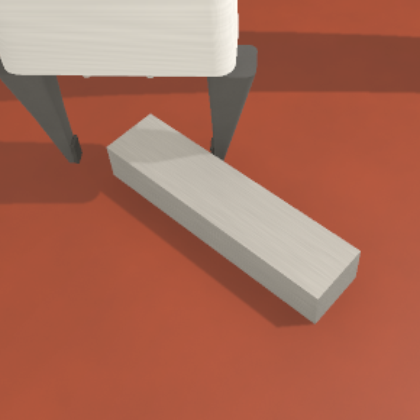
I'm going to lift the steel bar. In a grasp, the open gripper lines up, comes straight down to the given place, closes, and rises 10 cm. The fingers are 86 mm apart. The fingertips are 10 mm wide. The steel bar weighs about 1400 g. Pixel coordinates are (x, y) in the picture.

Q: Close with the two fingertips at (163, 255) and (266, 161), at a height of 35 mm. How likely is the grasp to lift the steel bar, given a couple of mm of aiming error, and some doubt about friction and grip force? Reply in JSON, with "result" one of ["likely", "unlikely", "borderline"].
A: {"result": "unlikely"}
